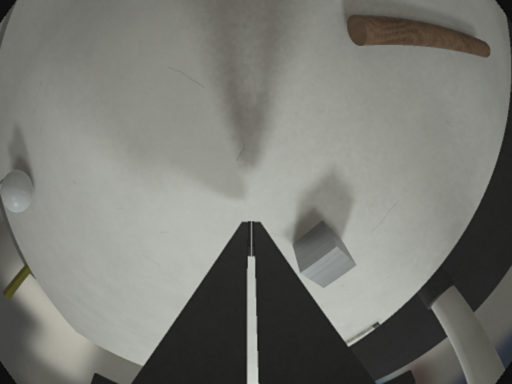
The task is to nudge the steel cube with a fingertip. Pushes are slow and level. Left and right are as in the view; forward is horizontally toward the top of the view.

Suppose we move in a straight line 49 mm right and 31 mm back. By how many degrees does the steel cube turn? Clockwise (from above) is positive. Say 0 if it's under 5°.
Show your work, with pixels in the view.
The push goes from (251, 225) to (318, 257).
In the view, it goes mostly right.
The center of mass is at (323, 255). Projected to the push's height, it's at (326, 261).
The push's line passes through the center of mass.
Pushing right, through the center of mass, slides it with almost no turn.
Answer: 0

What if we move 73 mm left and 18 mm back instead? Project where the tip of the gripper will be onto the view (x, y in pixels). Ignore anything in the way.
(152, 243)

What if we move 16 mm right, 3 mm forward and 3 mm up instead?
(277, 224)

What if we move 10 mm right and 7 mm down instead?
(266, 219)

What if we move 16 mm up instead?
(251, 241)

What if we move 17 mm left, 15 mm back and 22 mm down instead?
(228, 226)
